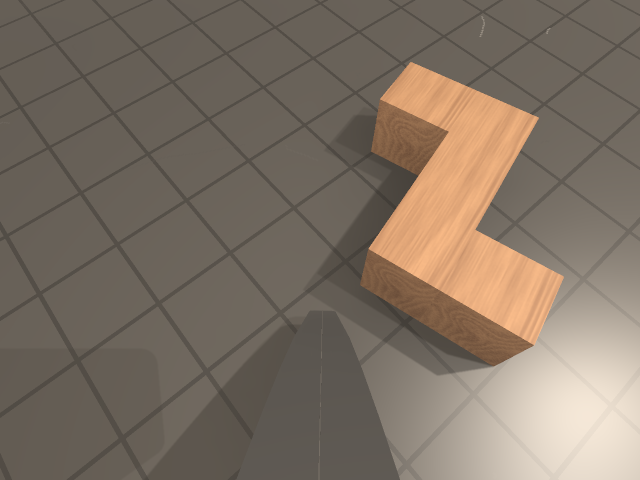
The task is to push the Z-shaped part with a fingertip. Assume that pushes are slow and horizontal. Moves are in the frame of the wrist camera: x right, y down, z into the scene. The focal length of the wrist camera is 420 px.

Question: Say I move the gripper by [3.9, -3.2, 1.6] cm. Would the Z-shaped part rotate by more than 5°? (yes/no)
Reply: no
